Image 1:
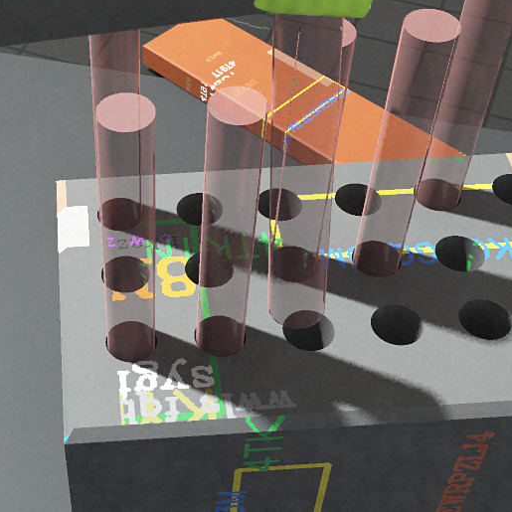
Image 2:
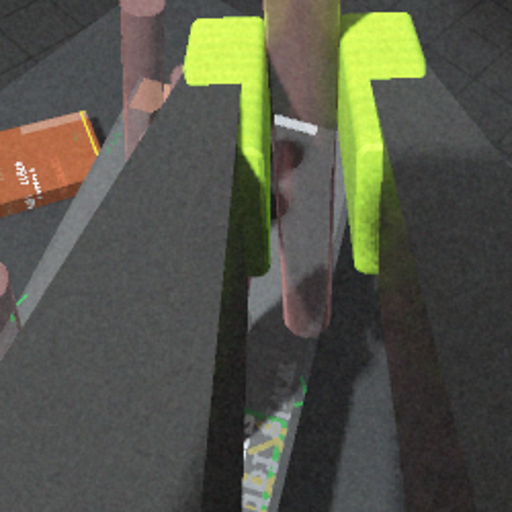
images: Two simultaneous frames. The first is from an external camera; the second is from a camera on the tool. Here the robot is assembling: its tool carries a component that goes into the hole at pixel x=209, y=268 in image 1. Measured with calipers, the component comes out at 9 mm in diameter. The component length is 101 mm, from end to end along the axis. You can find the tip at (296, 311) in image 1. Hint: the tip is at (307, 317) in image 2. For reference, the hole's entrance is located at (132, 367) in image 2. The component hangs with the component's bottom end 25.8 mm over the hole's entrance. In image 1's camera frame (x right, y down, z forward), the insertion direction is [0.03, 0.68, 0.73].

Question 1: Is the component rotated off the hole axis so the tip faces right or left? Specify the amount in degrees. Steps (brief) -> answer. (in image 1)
Tip at (296, 311)
50 mm back along its center line: (308, 26)
If it were straight, that would be at (337, 57)
The difference has a component of 30.3 px left
At about 8.06 px/mm, that's 30.3 / 8.06 = 3.8 mm
Its back end leans asin(3.8 / 50) = 4° that way, so its tip points right
Answer: right, 4 deg
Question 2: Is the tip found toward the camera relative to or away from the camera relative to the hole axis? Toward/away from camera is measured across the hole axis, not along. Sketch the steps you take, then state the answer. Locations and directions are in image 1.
Image 1: tip at (296, 311), hole at (209, 268)
Image 2: tip at (307, 317), hole at (132, 367)
Let g be the gap along the axis, d the offset away from image 1's camera, and s the offset to the right in image 1
s ≈ 15.8 mm
In image 1 it looks -5.8 mm out along the axis: 0.66 g + 0.75 d - 0.04 s = -5.8
In image 2 it looks 33.1 mm across the axis (right is positive): -0.81 d + 0.59 s = 33.1
Solving: g = 25.5 mm, d = -29.4 mm
Answer: toward
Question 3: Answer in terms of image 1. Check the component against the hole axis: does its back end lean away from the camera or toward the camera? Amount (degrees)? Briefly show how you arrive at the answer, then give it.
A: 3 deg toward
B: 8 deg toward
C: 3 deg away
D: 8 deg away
Tip at (296, 311)
50 mm back along its center line: (308, 26)
If it were straight, that would be at (337, 57)
The difference has a component of 33.3 px away from the camera
At about 4.76 px/mm, that's 33.3 / 4.76 = 7.0 mm
Its back end leans asin(7.0 / 50) = 8° that way, so its tip points toward the camera
Answer: D
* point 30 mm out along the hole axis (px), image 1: (216, 157)
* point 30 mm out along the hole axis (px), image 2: (130, 299)
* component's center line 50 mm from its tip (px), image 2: (304, 158)
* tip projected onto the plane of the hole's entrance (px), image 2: (289, 372)
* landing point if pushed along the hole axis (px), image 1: (281, 402)
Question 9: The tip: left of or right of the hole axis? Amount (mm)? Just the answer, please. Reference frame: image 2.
right, 33.2 mm
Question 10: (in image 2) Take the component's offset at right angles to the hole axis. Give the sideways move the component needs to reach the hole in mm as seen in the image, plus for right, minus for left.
-33.2 mm
